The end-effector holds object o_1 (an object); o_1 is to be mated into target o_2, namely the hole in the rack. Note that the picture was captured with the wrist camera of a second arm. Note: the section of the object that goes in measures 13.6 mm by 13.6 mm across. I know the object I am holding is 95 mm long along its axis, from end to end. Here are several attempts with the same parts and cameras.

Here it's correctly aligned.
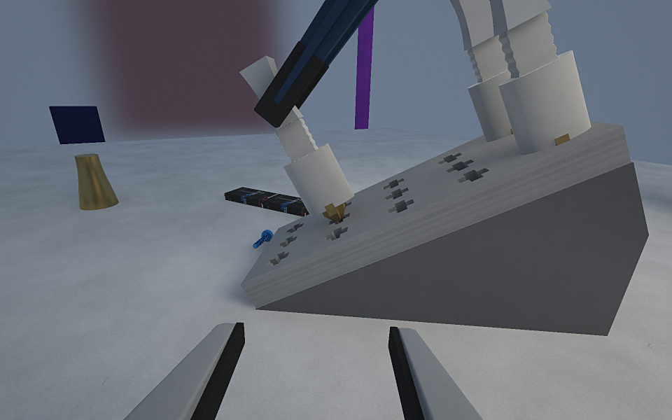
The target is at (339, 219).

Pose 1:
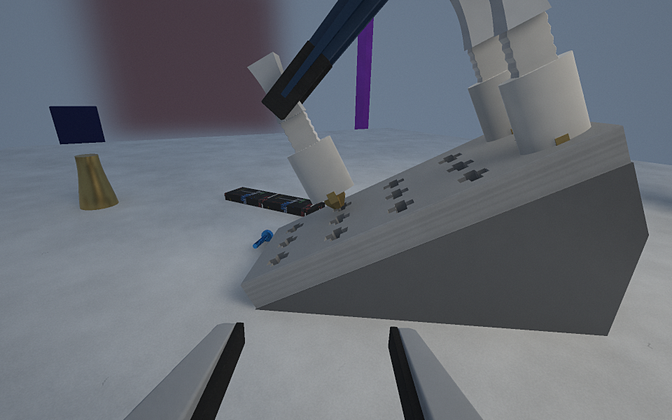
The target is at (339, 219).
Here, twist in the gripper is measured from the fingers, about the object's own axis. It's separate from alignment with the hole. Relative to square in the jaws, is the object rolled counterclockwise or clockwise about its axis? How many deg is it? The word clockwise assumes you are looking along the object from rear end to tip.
0 degrees
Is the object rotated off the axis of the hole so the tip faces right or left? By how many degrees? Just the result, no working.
0 degrees
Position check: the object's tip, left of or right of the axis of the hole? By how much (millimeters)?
3.7 mm right
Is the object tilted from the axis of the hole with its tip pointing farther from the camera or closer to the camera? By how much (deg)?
0 degrees
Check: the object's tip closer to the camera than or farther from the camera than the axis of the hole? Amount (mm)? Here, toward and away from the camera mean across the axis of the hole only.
12.0 mm farther
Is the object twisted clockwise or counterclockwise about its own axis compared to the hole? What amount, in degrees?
2 degrees counterclockwise
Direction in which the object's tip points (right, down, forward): [0.45, 0.85, 0.27]

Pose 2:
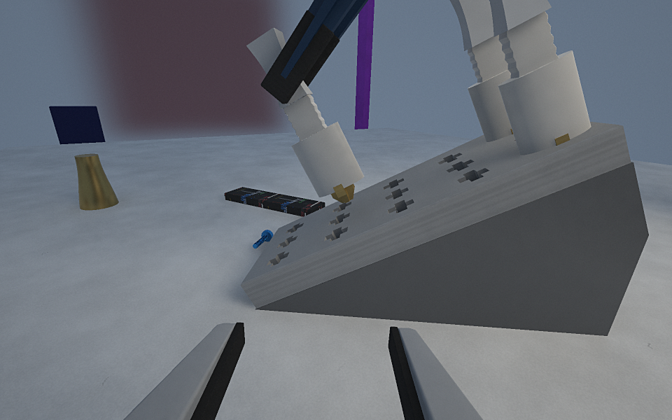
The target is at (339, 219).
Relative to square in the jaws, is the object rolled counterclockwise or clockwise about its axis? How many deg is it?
0 degrees
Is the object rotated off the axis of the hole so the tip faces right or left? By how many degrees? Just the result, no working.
0 degrees
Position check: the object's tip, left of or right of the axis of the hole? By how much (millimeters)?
9.8 mm right
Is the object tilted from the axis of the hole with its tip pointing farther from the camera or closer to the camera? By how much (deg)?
0 degrees
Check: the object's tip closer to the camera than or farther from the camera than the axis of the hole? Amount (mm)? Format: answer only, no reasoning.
3.2 mm closer
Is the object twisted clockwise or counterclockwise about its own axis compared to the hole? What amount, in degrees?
3 degrees clockwise
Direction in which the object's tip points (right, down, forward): [0.45, 0.85, 0.27]

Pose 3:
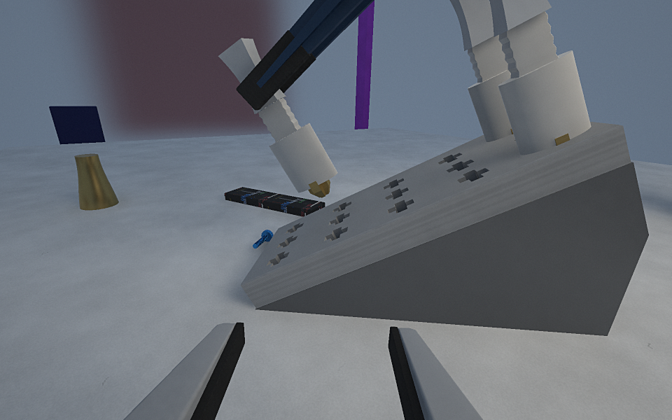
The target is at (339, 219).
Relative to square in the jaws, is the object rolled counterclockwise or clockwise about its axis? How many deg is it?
8 degrees clockwise
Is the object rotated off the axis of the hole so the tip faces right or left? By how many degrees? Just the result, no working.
3 degrees right
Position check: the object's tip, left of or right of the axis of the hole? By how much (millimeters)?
0.9 mm left
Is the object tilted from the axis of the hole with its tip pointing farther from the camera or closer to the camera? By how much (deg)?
3 degrees farther
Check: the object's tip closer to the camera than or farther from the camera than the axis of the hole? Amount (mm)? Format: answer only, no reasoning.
12.4 mm farther
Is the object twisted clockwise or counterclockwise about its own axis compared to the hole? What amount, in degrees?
9 degrees clockwise
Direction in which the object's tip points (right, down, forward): [0.49, 0.81, 0.32]

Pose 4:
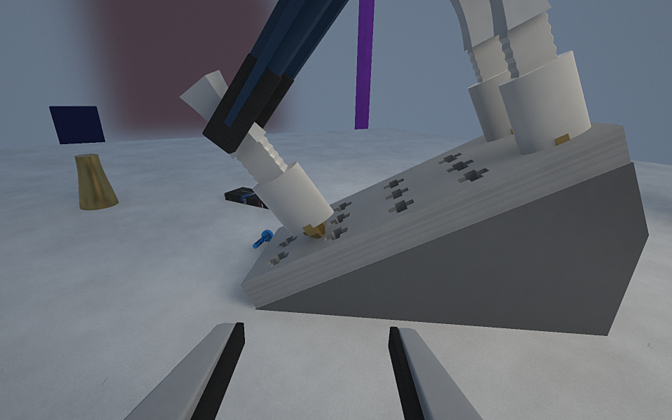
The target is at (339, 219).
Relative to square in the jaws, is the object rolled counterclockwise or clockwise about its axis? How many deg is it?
7 degrees clockwise
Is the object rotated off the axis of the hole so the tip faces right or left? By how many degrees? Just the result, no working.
8 degrees right
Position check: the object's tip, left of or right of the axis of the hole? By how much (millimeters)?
13.8 mm left
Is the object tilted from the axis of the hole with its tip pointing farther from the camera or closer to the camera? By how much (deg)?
9 degrees farther
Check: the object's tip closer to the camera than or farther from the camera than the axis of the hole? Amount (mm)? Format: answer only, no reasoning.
11.3 mm closer
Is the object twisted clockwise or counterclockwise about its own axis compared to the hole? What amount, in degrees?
7 degrees clockwise
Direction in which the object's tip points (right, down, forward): [0.54, 0.73, 0.41]

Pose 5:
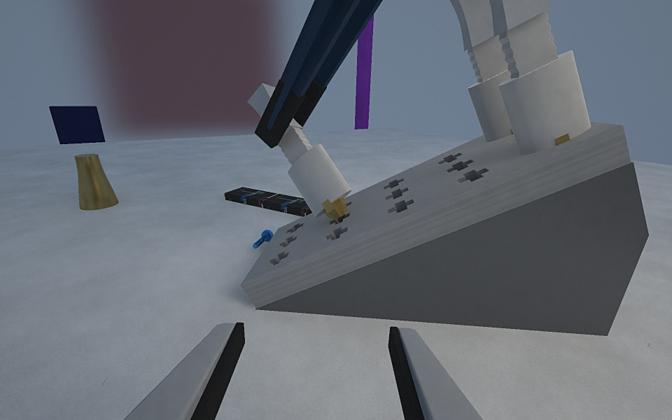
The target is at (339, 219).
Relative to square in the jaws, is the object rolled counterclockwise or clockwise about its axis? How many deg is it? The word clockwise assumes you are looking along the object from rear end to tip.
16 degrees counterclockwise
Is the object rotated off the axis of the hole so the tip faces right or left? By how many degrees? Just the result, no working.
5 degrees right
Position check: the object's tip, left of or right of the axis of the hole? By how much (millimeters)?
1.7 mm right
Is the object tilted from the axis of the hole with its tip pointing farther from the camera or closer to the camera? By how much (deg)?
25 degrees closer
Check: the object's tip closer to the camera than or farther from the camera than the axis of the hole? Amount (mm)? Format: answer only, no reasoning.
3.7 mm closer
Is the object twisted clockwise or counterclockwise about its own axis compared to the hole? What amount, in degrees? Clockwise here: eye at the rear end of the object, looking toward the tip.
13 degrees clockwise
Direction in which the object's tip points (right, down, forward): [0.54, 0.83, -0.17]

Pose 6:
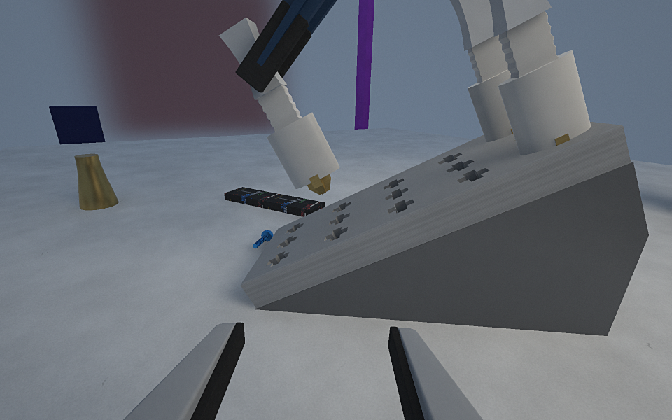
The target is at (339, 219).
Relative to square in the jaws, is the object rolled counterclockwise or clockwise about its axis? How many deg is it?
6 degrees clockwise
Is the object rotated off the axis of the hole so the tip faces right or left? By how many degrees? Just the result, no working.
0 degrees
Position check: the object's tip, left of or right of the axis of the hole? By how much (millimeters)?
0.0 mm
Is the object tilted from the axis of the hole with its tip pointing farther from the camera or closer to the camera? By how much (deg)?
0 degrees
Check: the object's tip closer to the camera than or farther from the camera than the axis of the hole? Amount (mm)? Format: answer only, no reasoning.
0.1 mm farther
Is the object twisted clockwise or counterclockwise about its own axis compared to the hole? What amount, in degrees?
0 degrees
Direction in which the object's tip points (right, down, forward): [0.45, 0.85, 0.27]
